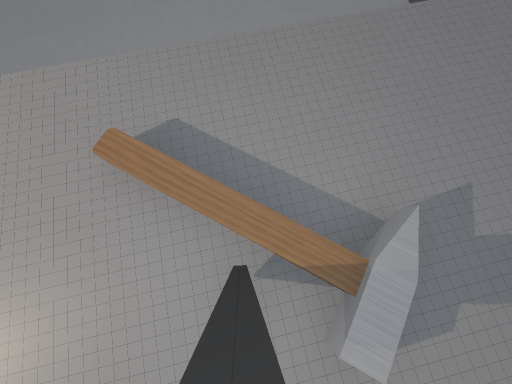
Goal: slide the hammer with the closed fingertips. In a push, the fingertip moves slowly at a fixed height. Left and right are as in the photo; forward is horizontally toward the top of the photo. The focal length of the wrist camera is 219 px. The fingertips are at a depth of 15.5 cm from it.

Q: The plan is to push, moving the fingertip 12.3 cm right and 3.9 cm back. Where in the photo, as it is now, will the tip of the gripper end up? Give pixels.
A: (424, 335)

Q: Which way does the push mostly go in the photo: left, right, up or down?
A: right

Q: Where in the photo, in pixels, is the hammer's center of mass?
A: (355, 281)

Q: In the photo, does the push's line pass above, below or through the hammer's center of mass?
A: Below it

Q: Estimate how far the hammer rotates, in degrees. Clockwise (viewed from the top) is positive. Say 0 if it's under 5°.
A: -63
